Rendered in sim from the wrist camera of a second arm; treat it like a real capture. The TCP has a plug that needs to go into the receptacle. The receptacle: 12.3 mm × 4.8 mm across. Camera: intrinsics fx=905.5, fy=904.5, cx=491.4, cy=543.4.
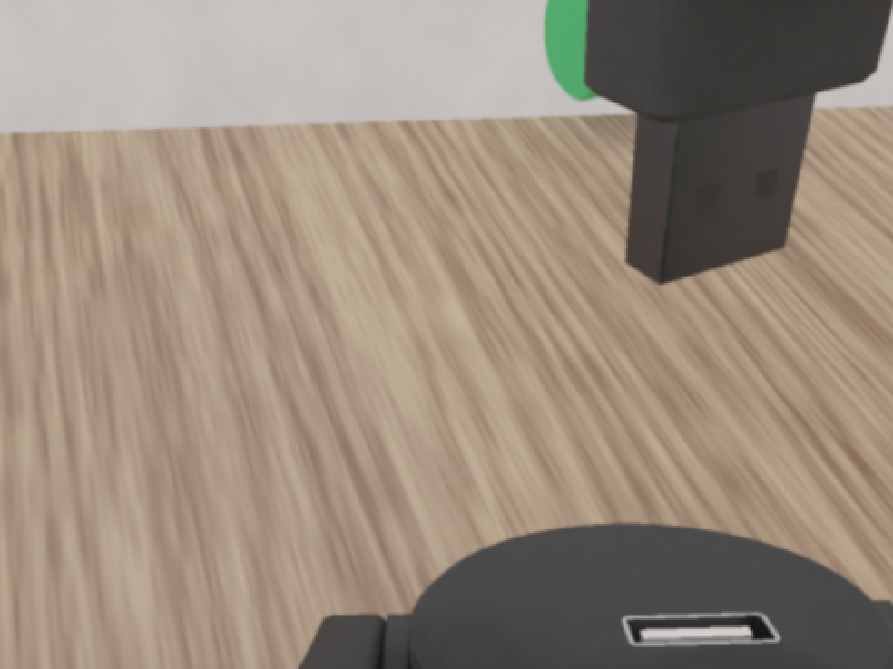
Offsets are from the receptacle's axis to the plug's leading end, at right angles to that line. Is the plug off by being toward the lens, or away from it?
Away from the lens, 1 mm.
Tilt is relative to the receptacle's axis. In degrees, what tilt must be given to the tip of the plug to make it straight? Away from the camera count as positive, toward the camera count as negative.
-19°
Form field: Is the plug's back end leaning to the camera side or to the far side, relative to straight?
The back end leans 19° to the camera side.
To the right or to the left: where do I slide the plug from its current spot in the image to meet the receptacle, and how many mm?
To the right, 2 mm
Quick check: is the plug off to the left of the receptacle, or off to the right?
It's off to the left.
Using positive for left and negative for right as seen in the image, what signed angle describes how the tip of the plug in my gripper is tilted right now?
4°
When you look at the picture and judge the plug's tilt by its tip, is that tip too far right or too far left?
The tip is too far left.
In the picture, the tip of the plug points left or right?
left
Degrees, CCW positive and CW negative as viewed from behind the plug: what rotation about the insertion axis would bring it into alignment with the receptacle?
-27°
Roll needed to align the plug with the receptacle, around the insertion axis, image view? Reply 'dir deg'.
cw 27
